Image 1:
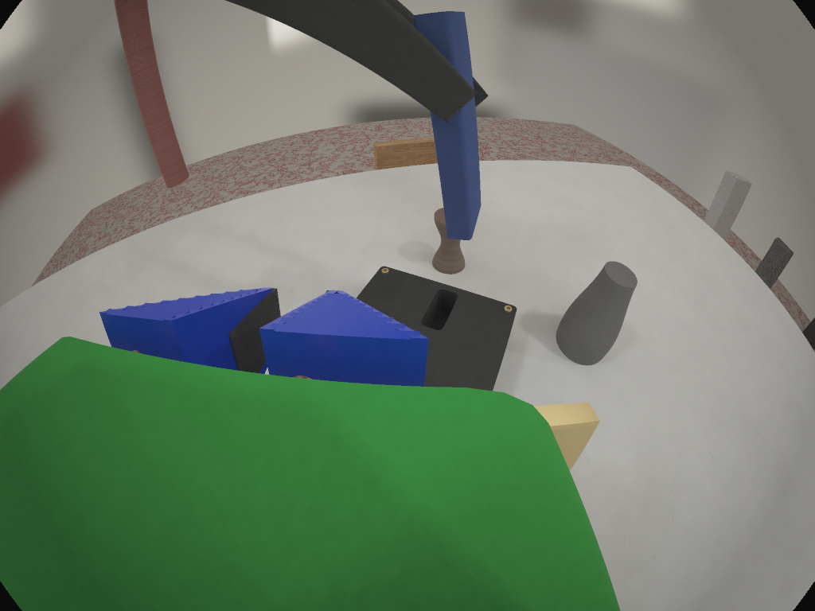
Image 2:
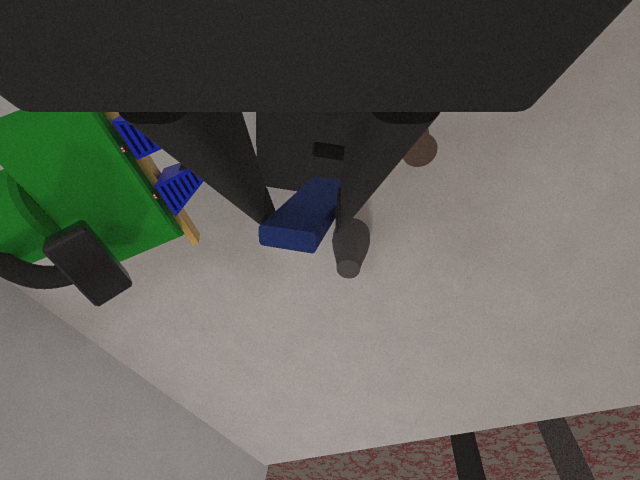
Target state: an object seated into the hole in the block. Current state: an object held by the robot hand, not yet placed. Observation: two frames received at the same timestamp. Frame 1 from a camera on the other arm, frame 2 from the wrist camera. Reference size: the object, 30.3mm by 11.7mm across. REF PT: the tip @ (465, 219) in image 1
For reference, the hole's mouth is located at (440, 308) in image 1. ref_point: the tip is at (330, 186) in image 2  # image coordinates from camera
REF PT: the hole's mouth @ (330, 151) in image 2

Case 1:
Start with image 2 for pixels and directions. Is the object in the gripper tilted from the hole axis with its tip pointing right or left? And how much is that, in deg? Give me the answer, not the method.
Right, 9 deg
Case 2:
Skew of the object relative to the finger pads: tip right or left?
Right
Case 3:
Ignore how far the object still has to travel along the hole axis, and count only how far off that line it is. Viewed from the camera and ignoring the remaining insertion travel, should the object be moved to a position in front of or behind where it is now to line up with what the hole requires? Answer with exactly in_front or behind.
in_front
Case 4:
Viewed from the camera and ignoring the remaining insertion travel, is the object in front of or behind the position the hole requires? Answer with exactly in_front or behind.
behind
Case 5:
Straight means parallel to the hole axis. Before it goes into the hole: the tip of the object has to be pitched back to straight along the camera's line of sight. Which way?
Toward the lens
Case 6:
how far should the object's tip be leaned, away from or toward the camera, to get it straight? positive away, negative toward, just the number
-5°
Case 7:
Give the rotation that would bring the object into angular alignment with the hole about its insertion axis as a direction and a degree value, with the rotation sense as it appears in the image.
clockwise 5 deg
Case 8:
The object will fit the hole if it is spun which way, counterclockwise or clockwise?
clockwise
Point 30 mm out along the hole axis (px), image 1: (443, 270)
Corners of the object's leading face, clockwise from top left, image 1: (459, 201), (481, 203), (471, 241), (446, 238)
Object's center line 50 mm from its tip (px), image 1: (456, 121)
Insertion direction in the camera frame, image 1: [0.01, 0.68, 0.74]
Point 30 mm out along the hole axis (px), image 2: (326, 163)
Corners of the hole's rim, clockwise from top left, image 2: (313, 141), (349, 146), (346, 161), (311, 156)
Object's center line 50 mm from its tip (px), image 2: (311, 209)
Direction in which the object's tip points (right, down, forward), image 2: [0.26, -0.43, 0.87]
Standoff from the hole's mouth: 59 mm
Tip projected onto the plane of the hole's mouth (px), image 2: (337, 159)
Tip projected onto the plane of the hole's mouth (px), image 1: (454, 303)
